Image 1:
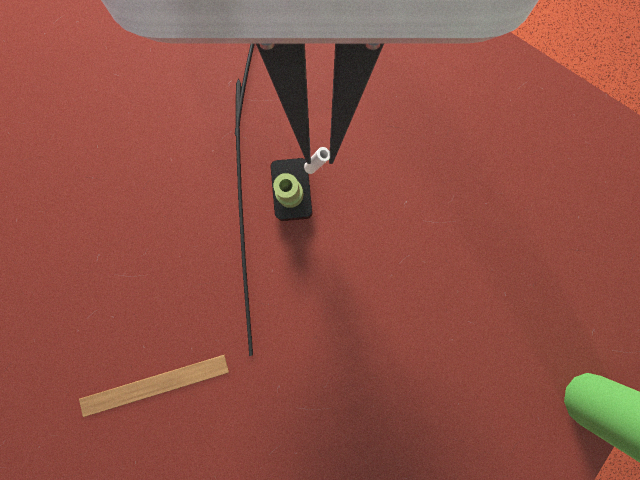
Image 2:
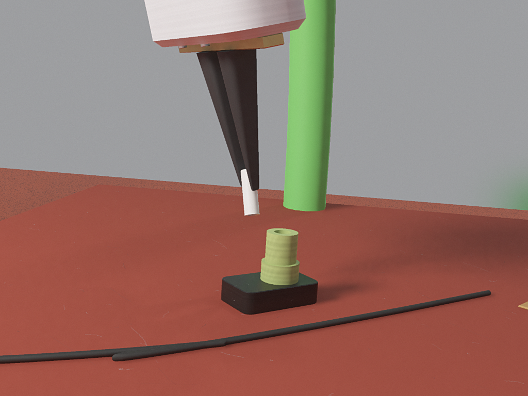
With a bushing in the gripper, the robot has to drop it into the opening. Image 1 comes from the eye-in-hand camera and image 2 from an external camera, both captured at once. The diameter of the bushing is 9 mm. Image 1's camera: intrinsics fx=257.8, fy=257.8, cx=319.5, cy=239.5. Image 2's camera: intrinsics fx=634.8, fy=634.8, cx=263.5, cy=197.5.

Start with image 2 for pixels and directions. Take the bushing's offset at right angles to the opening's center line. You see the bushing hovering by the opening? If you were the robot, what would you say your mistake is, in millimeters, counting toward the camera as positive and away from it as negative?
-11 mm
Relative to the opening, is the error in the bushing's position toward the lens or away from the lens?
Away from the lens
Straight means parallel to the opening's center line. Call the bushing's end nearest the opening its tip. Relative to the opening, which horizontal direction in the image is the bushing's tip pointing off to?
Right
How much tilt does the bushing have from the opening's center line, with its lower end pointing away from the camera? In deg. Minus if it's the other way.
-19
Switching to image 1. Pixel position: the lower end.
(310, 167)
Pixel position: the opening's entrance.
(285, 185)
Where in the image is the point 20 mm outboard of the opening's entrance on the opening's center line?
(281, 177)
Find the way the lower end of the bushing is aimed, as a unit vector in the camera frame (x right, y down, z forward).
[-0.35, 0.05, 0.94]
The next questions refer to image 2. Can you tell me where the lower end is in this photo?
(252, 214)
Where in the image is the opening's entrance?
(282, 231)
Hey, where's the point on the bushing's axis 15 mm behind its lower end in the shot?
(249, 190)
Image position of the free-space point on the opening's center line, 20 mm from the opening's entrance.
(284, 198)
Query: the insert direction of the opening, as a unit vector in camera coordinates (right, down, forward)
[-0.06, 0.98, 0.17]
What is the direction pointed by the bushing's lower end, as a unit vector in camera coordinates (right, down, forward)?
[0.09, 0.98, -0.15]
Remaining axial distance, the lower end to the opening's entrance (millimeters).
7 mm
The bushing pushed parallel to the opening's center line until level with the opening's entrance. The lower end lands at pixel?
(251, 225)
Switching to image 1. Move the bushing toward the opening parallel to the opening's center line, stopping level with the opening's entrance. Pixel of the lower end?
(310, 170)
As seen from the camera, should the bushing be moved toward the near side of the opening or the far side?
near
